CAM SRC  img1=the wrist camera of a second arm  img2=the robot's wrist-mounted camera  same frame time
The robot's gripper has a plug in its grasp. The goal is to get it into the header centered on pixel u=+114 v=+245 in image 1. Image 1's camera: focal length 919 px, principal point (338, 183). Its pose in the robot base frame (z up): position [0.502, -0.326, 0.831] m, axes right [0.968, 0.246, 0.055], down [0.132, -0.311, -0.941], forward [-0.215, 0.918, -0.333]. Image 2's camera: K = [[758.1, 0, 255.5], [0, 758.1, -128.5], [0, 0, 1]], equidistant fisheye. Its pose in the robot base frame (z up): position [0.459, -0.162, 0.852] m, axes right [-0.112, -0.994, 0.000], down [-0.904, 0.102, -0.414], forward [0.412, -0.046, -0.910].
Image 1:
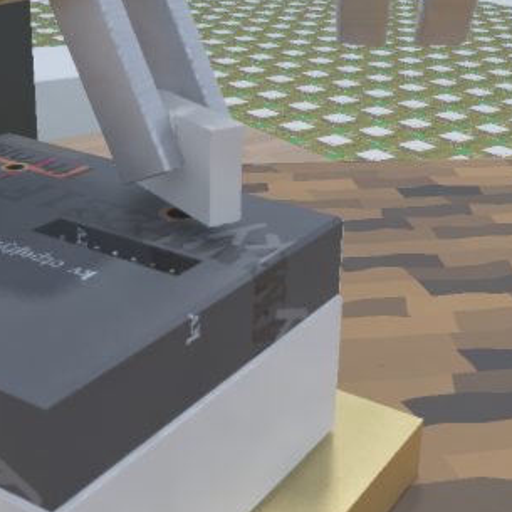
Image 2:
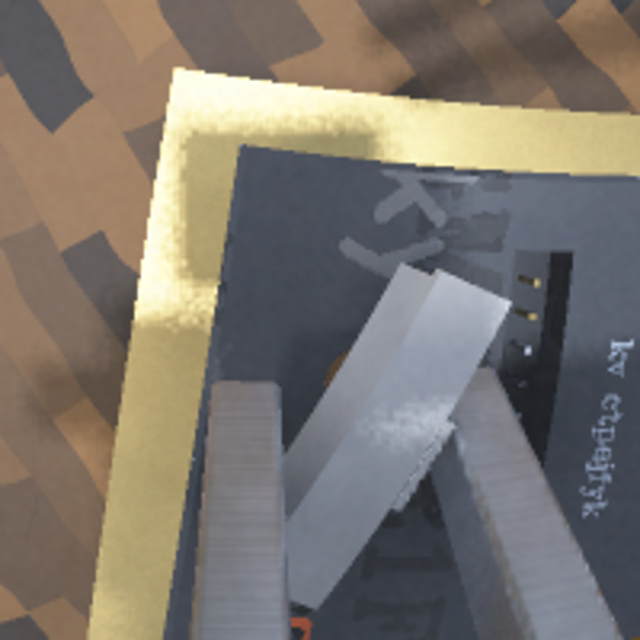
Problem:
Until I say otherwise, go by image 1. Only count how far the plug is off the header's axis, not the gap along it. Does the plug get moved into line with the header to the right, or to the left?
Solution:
left
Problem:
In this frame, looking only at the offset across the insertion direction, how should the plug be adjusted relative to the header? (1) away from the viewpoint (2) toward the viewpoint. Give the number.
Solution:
2
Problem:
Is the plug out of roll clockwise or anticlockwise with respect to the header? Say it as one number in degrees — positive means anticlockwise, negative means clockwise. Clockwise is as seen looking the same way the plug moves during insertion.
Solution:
-22
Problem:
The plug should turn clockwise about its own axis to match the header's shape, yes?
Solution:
no
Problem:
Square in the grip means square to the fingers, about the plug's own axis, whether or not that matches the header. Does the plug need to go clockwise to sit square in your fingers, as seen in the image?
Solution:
No
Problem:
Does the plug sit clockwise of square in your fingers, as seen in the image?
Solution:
Yes
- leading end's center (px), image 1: (179, 197)
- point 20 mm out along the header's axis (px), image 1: (111, 136)
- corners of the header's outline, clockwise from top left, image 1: (30, 230), (60, 218), (204, 261), (176, 276)
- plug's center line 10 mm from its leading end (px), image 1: (179, 148)
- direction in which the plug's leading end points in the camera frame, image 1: [-0.05, 0.94, 0.33]
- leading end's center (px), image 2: (354, 400)
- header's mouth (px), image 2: (527, 386)
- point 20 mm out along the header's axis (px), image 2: (599, 429)
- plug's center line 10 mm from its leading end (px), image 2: (367, 425)
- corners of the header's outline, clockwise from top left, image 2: (515, 250), (573, 251), (534, 510), (474, 512)
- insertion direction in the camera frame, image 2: [0.00, 0.41, 0.91]
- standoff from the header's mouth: 2 mm
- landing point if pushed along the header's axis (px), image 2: (351, 395)
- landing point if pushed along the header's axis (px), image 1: (179, 209)
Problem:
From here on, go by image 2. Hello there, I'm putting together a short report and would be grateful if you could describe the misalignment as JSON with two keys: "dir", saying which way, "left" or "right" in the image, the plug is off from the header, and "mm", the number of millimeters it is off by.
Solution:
{"dir": "left", "mm": 20}
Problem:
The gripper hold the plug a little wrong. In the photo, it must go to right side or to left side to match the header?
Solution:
Right side
